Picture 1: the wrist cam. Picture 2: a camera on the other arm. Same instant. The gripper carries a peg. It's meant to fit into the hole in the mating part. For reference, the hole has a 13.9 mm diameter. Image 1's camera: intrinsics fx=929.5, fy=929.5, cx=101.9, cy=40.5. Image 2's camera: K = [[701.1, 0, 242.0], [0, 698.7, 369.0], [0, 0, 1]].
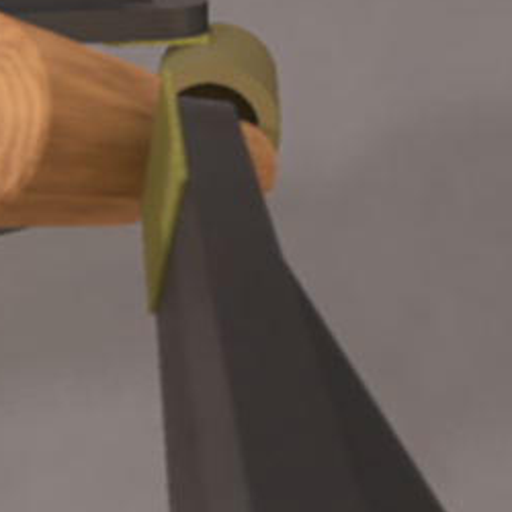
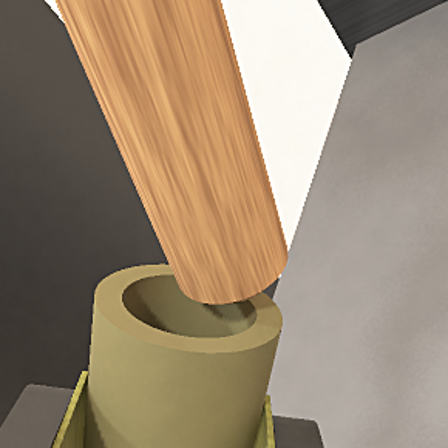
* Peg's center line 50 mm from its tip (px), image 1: (62, 134)
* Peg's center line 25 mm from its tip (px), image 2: (155, 46)
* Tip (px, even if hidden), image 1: (237, 166)
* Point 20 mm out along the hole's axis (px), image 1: (200, 189)
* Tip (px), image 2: (236, 275)
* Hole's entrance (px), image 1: (209, 130)
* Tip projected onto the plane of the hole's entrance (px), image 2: (232, 295)
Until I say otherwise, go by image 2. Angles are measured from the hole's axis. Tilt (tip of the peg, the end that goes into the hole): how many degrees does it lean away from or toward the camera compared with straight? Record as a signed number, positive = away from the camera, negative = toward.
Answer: 18.7°
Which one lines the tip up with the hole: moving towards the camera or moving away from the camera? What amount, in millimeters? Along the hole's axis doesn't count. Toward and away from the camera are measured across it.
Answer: Towards, 4.0 mm
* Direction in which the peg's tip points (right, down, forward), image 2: [0.25, 0.65, 0.72]
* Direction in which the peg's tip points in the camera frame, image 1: [0.44, 0.18, 0.88]
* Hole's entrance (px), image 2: (190, 304)
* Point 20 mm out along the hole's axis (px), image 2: (221, 102)
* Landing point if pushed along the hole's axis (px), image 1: (237, 160)
